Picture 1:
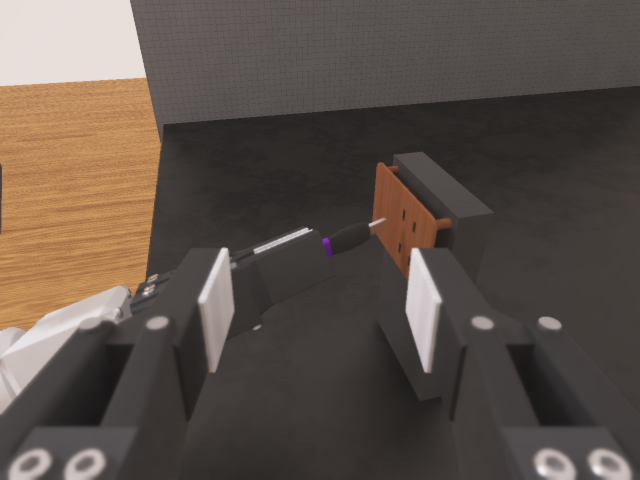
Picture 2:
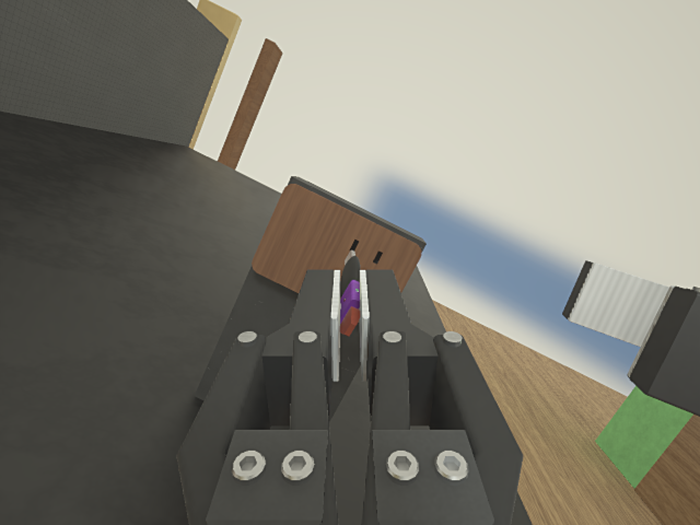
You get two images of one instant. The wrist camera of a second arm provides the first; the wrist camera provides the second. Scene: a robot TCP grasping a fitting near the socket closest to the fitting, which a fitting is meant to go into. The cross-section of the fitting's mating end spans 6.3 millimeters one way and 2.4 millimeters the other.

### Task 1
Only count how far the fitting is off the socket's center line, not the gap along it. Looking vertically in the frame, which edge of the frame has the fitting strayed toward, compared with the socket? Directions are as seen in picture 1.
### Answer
The bottom edge
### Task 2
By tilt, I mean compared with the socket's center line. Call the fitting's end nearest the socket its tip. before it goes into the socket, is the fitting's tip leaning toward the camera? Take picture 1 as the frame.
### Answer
no
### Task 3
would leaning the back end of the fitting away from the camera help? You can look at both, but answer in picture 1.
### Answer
yes
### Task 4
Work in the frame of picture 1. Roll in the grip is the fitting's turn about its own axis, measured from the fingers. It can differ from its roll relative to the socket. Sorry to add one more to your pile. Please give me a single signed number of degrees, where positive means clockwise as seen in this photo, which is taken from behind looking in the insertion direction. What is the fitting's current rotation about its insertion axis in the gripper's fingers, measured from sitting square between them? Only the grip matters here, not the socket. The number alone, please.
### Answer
27
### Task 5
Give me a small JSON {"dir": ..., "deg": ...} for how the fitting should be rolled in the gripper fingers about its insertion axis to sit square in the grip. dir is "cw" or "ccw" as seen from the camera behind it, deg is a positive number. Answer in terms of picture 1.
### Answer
{"dir": "ccw", "deg": 27}
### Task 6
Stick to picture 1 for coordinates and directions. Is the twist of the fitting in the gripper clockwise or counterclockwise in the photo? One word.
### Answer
clockwise
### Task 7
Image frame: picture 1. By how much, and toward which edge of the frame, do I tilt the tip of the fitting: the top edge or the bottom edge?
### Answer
14° toward the bottom edge
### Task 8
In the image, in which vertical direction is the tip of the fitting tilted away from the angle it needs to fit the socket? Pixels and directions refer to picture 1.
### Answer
Up
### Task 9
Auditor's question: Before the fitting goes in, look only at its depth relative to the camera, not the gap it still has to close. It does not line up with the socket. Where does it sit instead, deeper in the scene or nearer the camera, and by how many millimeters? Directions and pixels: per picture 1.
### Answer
Deeper in the scene, 1.8 mm
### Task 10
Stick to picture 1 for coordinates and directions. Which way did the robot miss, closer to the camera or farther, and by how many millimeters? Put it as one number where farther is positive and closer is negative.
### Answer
+1.8 mm
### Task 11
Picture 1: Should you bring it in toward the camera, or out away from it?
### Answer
In toward the camera
